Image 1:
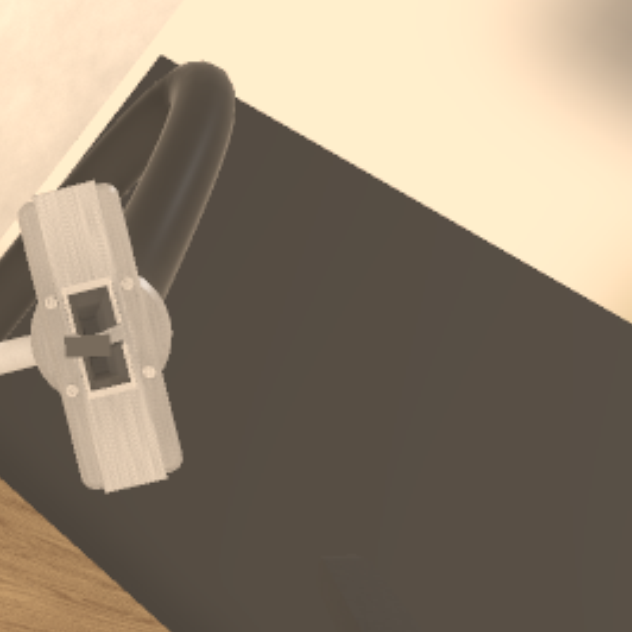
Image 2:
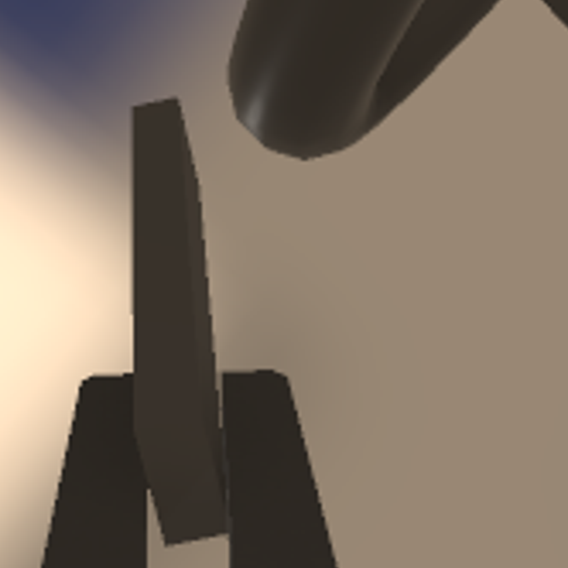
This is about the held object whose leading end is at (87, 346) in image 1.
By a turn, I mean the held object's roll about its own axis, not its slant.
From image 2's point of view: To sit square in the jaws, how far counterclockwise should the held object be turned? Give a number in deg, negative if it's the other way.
-11

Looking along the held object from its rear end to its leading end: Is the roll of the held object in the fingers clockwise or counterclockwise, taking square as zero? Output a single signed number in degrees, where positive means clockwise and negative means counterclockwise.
-11

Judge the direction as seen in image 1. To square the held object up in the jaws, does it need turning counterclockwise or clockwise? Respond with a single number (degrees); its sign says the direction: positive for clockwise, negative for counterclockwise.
-11

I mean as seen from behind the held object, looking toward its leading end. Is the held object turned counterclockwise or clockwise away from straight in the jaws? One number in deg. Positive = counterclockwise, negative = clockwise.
+11
